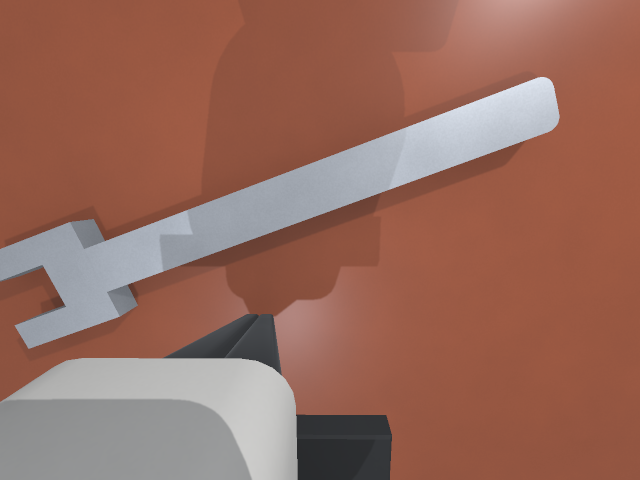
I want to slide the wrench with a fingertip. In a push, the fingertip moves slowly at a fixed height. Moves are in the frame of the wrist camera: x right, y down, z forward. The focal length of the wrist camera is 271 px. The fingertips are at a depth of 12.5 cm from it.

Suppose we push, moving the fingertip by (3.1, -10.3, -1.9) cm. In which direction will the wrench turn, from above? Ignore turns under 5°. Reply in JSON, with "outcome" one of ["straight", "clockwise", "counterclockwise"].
{"outcome": "counterclockwise"}

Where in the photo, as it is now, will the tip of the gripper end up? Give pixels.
(329, 69)

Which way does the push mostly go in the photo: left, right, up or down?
up

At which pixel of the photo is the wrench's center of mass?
(236, 218)

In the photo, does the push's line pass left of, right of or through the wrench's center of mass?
Right of it

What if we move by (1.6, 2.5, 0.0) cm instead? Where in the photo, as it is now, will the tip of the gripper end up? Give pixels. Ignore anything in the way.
(294, 374)
